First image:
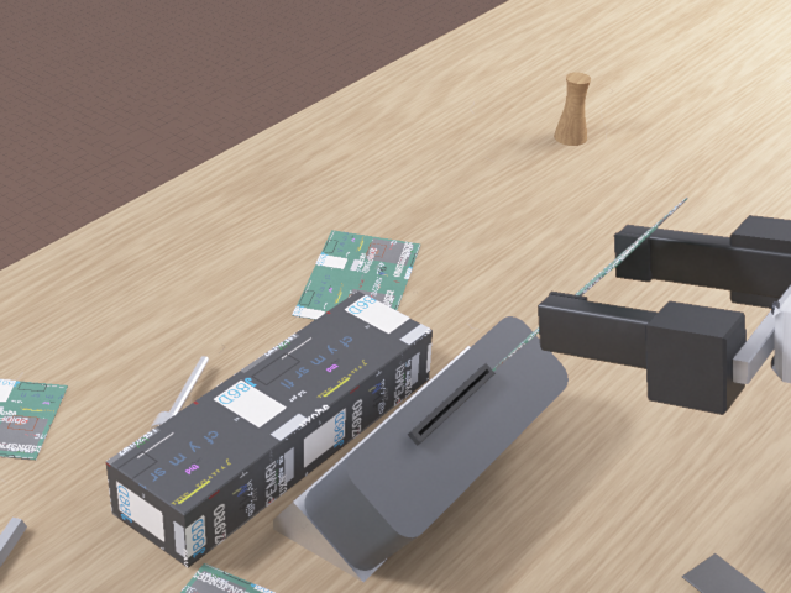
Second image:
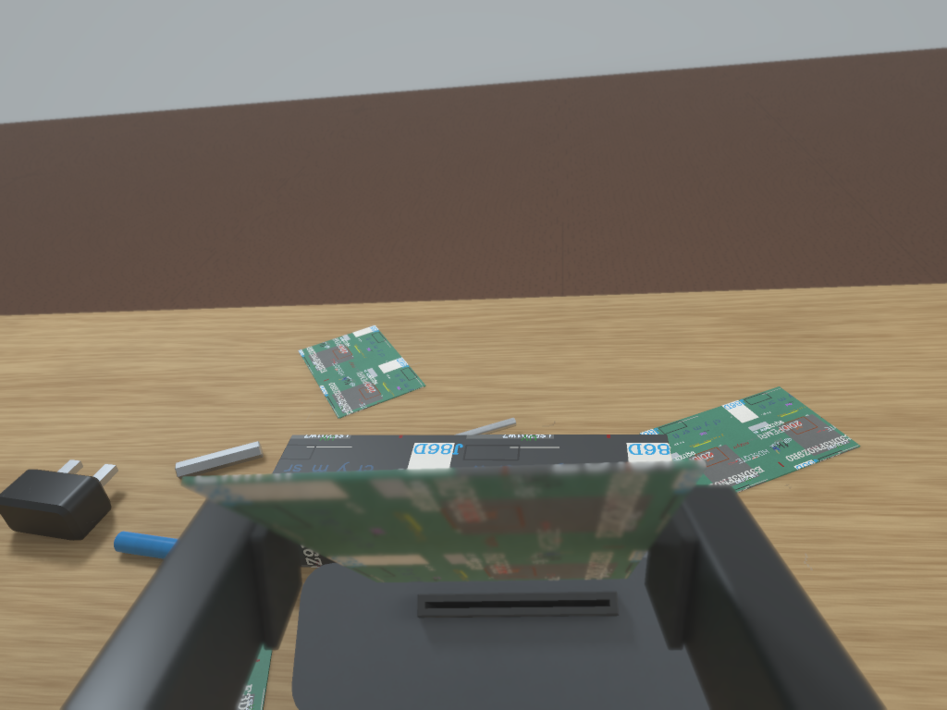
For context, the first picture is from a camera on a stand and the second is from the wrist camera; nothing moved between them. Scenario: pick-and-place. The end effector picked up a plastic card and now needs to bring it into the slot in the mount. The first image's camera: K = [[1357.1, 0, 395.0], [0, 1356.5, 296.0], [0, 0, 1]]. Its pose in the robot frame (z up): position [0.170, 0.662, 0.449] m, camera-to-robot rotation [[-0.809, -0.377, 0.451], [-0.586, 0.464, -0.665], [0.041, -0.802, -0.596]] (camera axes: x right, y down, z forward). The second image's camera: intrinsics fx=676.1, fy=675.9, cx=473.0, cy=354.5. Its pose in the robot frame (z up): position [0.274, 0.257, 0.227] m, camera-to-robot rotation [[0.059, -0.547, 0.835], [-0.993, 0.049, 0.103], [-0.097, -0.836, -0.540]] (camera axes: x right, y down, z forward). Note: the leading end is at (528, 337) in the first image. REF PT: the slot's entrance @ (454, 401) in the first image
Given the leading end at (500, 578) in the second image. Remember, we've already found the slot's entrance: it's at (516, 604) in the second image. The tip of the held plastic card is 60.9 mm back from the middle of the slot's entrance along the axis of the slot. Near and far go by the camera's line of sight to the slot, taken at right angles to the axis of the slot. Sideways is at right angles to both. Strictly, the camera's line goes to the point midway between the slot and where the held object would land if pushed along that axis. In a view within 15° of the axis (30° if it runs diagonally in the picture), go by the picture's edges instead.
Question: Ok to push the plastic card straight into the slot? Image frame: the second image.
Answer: Yes. It's lined up and straight, so guide it straight in.
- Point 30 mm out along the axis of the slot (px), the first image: (489, 371)
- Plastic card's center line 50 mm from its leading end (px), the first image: (598, 277)
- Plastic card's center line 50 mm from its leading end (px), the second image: (473, 536)
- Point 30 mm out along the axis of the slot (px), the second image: (509, 594)
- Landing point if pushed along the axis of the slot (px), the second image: (516, 602)
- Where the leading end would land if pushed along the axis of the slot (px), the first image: (454, 400)

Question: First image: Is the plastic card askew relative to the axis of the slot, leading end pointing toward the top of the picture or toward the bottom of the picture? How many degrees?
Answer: 0°
